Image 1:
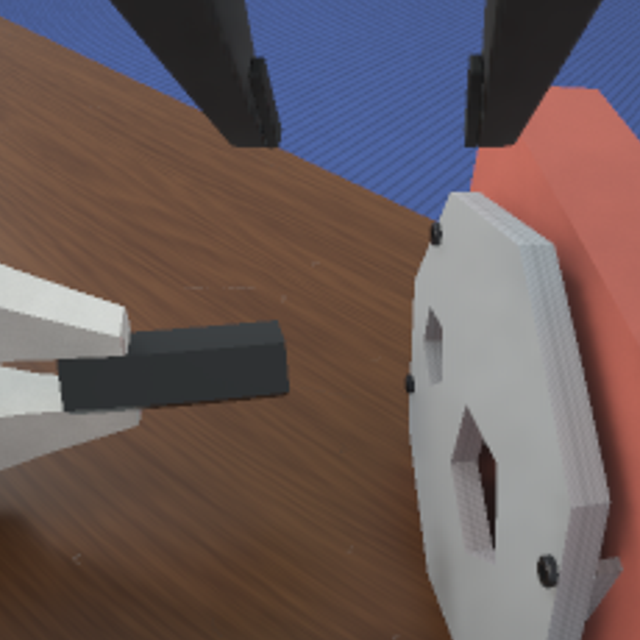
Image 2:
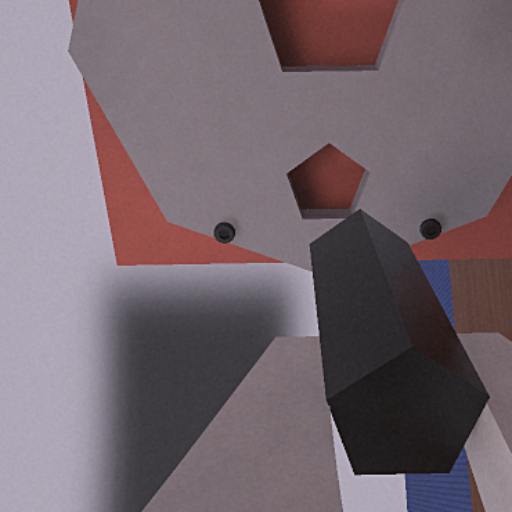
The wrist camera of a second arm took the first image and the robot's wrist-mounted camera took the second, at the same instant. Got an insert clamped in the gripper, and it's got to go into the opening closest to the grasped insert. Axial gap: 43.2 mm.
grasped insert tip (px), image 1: [282, 360]
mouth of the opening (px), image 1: [433, 348]
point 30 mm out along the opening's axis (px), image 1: [329, 353]
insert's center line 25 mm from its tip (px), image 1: [195, 369]
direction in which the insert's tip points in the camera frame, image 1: [0.95, -0.06, 0.31]
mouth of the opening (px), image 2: [328, 186]
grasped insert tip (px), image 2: [358, 258]
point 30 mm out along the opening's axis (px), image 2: [336, 229]
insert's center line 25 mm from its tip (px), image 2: [372, 304]
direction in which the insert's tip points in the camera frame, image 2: [-0.02, -0.43, 0.90]
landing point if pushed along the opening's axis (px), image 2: [341, 189]
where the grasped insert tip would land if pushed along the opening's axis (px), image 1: [430, 355]
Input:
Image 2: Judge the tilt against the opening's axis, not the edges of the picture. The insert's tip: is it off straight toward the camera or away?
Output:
Away, by 6°.
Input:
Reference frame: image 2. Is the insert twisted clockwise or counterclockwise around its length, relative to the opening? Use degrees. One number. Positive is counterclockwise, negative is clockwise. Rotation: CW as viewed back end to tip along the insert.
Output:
0
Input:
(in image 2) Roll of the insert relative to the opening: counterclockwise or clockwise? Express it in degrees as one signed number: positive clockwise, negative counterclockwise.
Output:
0
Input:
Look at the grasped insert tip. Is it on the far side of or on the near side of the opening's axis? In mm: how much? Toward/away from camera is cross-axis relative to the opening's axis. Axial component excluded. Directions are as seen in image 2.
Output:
far side, 2 mm
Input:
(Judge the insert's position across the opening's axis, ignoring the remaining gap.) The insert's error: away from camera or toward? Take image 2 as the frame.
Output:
Away from the camera.
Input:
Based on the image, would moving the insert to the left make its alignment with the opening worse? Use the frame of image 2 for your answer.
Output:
No
